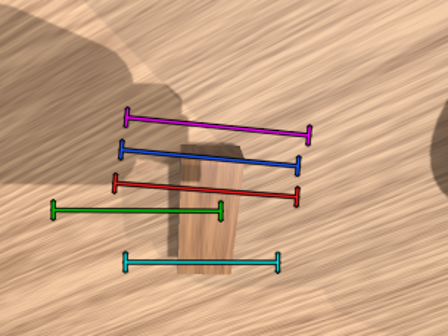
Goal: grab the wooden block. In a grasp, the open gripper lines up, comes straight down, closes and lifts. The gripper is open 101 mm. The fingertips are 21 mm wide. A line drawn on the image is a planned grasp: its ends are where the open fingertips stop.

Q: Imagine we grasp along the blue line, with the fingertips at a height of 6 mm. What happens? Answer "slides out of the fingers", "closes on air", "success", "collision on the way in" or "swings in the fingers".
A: success
